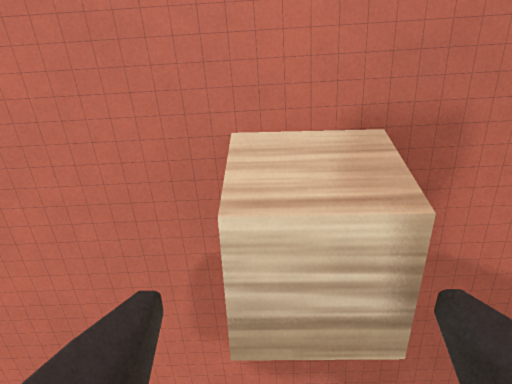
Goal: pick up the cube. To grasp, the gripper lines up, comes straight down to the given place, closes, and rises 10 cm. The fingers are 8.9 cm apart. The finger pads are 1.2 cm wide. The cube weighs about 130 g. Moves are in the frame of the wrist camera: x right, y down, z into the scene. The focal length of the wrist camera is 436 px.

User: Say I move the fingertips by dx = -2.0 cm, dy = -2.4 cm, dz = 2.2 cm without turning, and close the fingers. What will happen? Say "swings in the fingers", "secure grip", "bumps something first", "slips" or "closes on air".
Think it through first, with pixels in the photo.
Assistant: Open fingertips: [121, 224] and [358, 222]
Their height above the table: 2.4 cm
Way in: a finger hits the cube at [393, 298].
Answer: bumps something first
